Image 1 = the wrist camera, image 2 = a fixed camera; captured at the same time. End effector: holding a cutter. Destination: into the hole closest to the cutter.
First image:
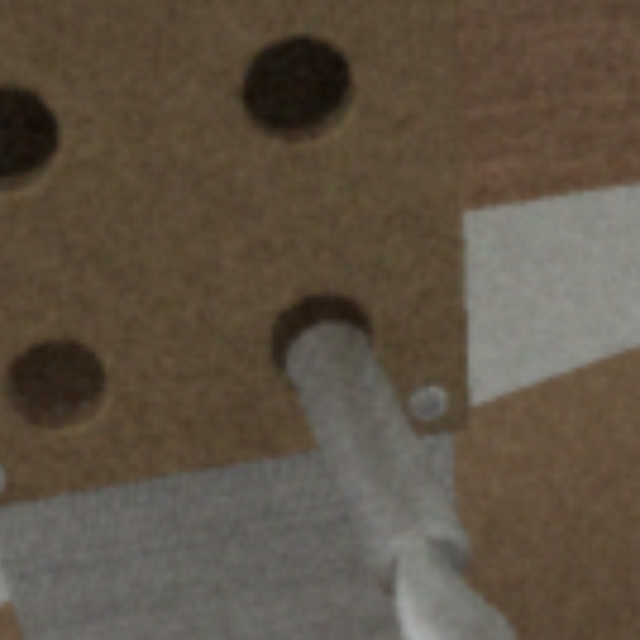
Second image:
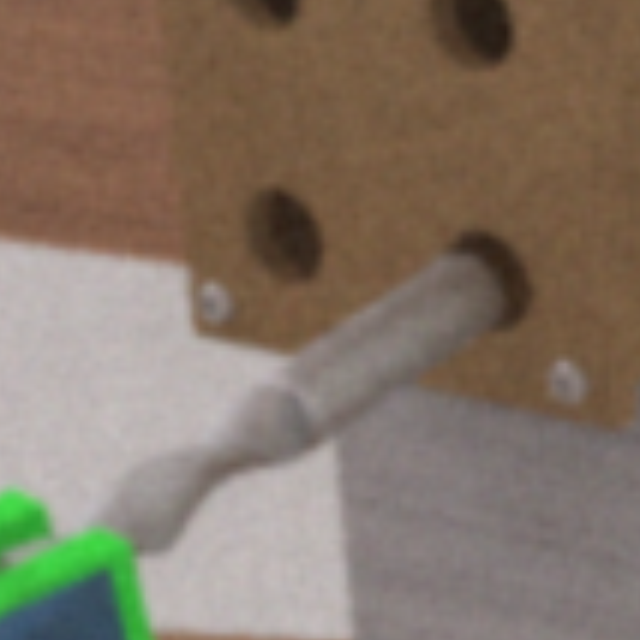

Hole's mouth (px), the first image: (323, 343)
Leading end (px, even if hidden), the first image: (326, 353)
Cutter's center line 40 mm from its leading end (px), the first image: (424, 564)
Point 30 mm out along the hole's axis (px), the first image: (359, 478)
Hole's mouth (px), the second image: (487, 284)
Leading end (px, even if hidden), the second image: (471, 289)
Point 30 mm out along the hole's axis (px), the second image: (325, 356)
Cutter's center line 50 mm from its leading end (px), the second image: (235, 450)
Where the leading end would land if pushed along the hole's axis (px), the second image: (487, 282)
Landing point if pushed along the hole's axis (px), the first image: (323, 341)

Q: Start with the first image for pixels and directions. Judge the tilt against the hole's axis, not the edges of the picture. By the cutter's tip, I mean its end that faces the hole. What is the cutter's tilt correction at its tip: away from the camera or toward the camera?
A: The tip needs 5° away from the camera.

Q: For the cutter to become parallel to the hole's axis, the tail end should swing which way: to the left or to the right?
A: Left

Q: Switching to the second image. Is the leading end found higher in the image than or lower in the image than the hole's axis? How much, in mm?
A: 0 mm
